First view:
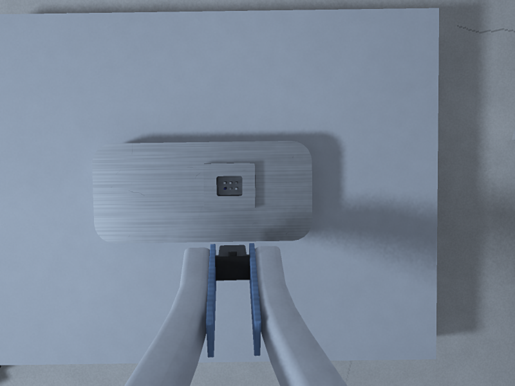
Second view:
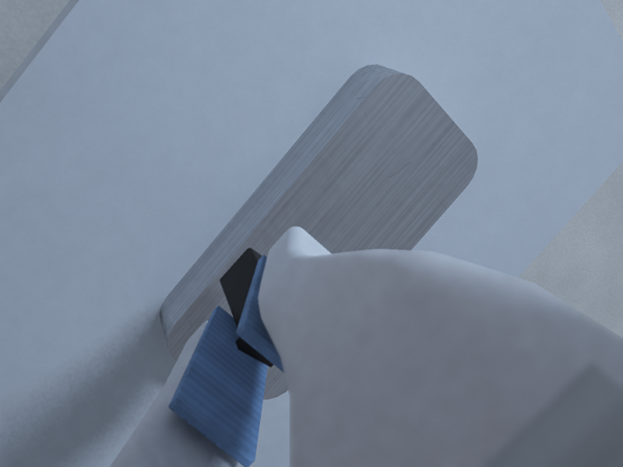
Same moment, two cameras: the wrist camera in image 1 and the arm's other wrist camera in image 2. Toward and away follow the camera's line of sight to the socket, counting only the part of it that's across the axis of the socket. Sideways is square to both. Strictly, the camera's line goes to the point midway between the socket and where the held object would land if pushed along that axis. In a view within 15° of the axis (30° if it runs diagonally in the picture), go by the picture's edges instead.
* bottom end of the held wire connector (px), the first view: [232, 254]
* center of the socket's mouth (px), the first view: [229, 186]
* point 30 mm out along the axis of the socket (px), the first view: [223, 190]
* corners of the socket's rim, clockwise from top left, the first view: [216, 176], [242, 175], [242, 196], [216, 196]
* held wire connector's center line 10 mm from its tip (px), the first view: [232, 261]
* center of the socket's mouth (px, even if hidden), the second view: [312, 295]
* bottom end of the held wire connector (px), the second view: [246, 271]
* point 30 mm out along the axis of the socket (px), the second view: [377, 383]
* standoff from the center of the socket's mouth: 9.3 mm
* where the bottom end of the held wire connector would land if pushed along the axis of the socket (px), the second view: [233, 249]
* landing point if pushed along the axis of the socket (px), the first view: [233, 249]

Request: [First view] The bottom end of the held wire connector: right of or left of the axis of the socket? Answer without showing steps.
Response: right

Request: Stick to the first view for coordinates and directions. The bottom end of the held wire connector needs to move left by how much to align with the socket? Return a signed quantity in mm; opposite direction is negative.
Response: 1.5

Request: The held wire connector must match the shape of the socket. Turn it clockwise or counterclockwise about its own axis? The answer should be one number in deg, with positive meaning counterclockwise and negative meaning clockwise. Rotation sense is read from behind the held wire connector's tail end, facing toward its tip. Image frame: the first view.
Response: 0

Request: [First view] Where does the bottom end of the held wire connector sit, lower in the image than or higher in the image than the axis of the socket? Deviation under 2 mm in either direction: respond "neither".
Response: lower

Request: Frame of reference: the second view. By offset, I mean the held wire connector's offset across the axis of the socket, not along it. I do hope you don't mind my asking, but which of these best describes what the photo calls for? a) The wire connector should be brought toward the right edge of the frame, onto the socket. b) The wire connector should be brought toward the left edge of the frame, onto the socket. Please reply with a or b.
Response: a

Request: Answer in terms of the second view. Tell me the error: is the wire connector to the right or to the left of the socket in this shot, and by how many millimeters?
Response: To the left, 8.1 millimeters

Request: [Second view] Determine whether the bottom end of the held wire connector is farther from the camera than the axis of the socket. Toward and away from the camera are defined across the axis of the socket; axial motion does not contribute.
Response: no

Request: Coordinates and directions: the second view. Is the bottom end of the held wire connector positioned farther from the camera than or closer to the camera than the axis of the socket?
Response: closer
